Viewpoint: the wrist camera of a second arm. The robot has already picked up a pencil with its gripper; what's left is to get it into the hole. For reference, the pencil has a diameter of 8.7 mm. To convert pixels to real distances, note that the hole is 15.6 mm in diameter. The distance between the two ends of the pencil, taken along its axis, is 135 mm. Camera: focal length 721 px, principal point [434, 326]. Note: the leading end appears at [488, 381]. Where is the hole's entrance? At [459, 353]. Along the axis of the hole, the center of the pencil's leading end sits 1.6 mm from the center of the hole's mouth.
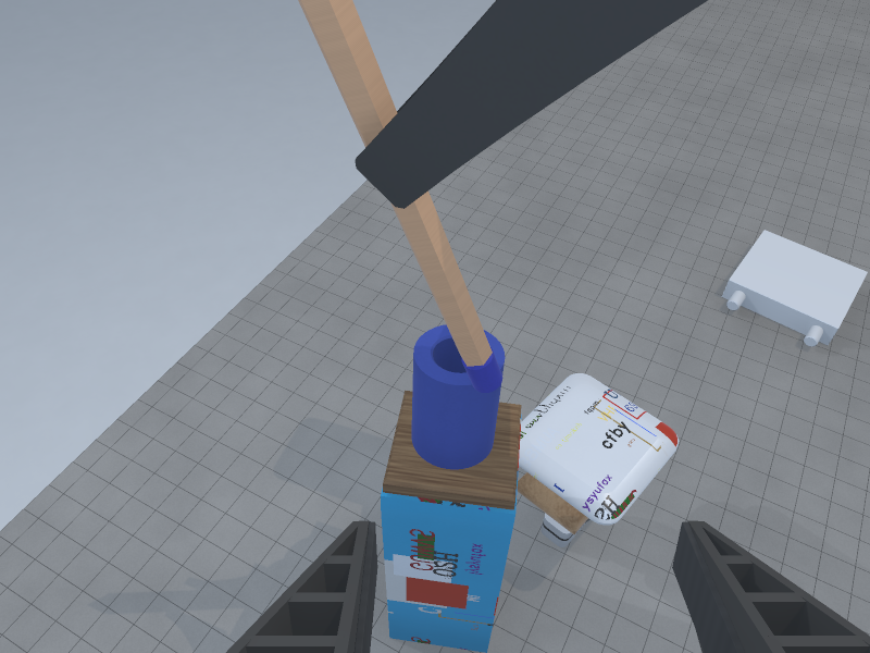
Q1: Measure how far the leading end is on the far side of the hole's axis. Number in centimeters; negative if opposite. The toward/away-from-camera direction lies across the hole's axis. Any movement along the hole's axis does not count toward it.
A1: -1.2
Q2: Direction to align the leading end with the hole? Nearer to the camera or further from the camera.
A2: Further
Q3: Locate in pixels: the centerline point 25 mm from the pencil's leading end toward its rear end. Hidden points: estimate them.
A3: [465, 328]
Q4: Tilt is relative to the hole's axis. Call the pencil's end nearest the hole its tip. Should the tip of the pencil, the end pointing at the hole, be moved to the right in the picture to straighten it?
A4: No
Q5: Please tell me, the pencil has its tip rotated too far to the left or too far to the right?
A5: Too far to the right.
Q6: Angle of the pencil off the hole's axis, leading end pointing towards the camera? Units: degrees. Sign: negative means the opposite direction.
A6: -13.4
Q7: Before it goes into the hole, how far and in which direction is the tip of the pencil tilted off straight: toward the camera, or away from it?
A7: 13.4° away from the camera
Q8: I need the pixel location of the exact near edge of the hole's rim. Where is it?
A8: [457, 371]
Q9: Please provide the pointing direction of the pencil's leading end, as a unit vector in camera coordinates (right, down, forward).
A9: [0.29, 0.60, 0.75]
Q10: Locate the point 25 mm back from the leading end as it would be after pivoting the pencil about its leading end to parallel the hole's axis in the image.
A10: [496, 311]
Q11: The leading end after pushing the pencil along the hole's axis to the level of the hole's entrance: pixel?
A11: [487, 385]
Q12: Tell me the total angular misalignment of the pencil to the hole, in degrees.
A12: 21.8
